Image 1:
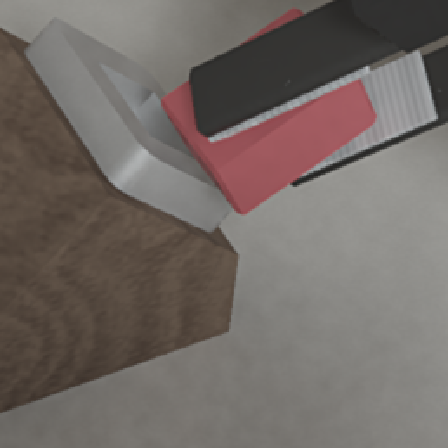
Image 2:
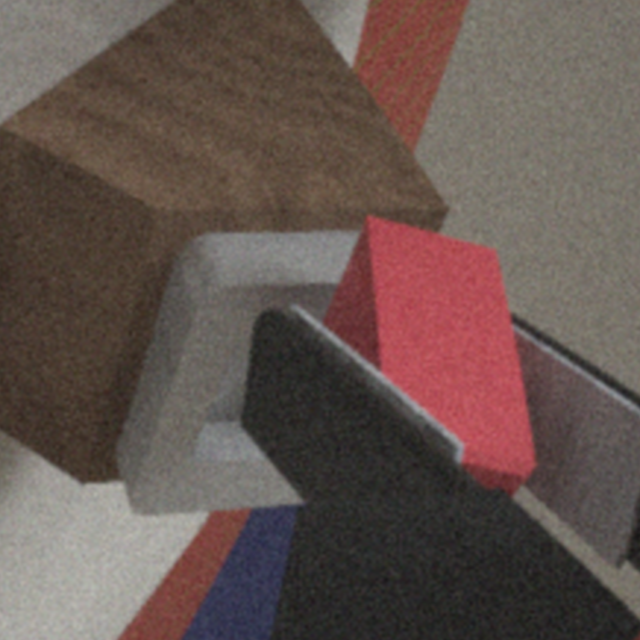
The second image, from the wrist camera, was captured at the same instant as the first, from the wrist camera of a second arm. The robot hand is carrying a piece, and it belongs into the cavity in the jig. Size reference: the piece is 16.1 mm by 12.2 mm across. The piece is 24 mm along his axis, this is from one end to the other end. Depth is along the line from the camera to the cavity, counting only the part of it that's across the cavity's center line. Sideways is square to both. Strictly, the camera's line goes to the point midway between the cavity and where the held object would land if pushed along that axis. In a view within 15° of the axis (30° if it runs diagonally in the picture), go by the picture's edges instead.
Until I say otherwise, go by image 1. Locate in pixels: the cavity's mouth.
(152, 113)
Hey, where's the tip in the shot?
(198, 159)
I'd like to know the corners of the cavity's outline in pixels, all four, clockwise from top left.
(97, 61), (153, 92), (208, 166), (150, 136)
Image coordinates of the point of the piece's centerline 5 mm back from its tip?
(227, 139)
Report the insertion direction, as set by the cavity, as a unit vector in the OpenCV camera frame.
[-0.65, 0.73, 0.19]
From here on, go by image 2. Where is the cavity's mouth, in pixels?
(277, 401)
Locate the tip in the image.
(400, 296)
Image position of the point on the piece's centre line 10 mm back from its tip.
(408, 379)
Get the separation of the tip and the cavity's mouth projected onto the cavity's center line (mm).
3.4
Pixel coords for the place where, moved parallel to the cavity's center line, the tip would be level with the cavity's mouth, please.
(385, 270)
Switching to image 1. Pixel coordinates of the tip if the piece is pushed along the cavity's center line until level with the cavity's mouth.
(183, 176)
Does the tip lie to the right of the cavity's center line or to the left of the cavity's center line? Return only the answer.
right
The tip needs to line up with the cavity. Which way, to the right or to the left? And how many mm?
9.6 mm left
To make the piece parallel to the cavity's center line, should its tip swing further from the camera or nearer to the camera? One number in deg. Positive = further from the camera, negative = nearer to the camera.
+16
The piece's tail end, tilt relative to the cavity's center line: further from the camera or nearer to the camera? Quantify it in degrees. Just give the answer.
16° further
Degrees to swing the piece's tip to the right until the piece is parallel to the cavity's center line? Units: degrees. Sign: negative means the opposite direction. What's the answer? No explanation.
+12
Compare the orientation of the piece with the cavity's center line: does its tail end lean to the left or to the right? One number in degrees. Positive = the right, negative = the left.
+12
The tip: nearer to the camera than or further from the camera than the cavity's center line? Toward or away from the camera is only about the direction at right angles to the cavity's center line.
nearer
